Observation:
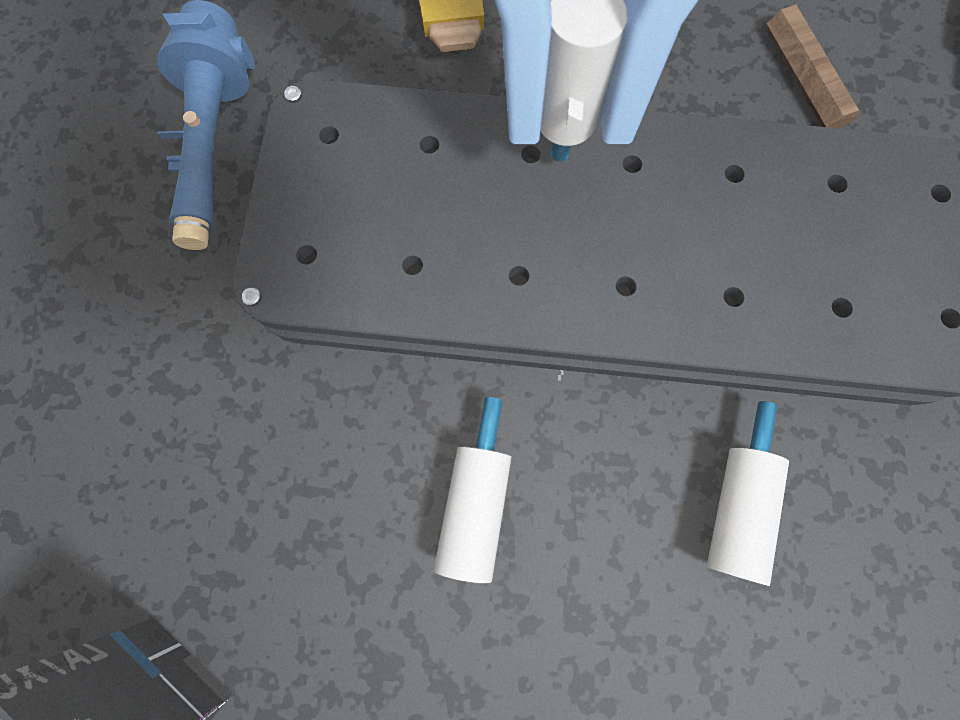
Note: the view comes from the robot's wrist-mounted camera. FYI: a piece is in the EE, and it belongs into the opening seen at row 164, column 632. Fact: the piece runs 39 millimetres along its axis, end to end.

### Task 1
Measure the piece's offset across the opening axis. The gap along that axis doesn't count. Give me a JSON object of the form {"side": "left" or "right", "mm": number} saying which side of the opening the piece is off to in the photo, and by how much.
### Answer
{"side": "left", "mm": 16.8}
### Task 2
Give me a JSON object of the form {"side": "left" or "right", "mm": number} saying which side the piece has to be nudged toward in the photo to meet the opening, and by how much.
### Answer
{"side": "right", "mm": 16.8}
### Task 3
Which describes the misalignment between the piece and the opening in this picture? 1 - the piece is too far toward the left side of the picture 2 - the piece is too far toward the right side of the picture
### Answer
1
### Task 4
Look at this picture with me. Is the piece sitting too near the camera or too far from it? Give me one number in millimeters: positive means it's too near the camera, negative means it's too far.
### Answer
+6.7 mm
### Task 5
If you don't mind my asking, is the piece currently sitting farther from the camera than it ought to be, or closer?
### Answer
closer
